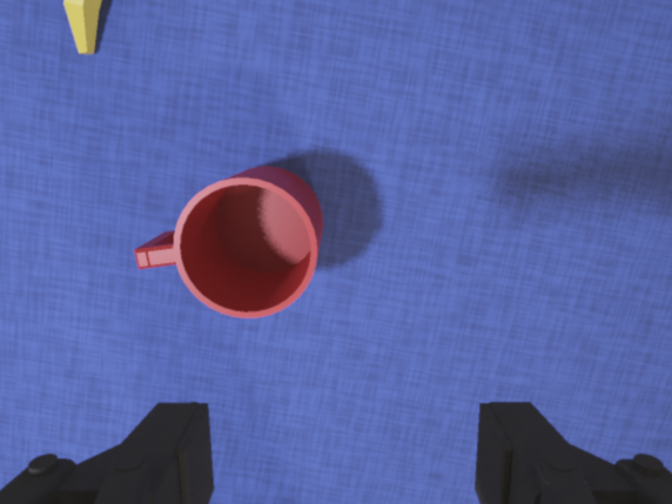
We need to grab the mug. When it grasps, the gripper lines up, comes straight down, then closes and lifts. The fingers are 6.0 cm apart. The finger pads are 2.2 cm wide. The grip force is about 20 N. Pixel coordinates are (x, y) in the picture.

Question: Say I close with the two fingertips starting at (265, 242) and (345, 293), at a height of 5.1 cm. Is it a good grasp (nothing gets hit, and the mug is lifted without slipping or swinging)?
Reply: Yes.
